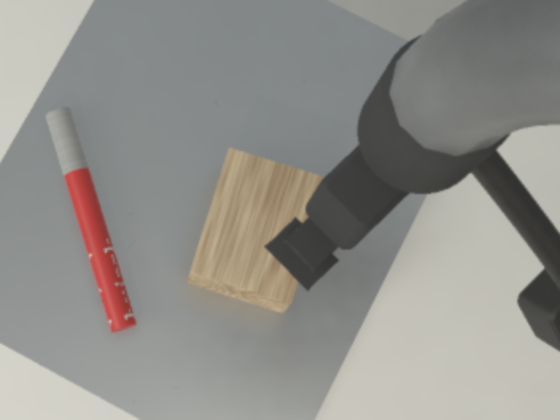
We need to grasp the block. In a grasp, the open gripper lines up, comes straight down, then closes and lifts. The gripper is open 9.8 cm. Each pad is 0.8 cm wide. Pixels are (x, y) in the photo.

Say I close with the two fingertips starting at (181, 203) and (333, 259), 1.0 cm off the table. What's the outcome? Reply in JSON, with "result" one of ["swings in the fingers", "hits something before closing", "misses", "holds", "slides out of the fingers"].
{"result": "holds"}
